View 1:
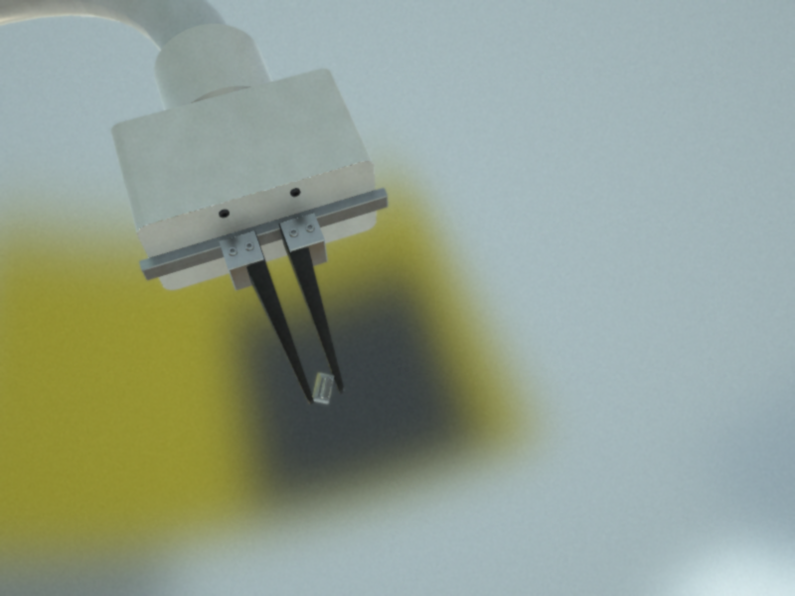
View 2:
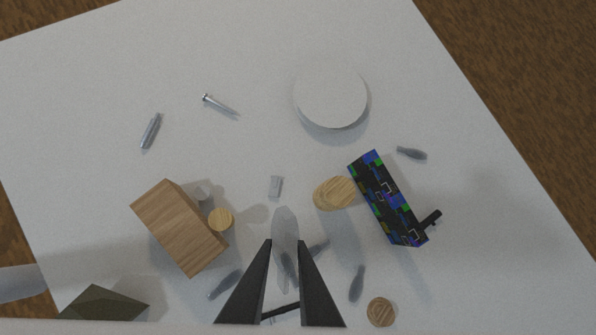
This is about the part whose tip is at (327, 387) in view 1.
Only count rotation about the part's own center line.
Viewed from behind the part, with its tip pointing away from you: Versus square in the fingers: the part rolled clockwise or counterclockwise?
counterclockwise
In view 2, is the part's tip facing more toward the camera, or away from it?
away
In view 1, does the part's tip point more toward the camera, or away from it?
toward
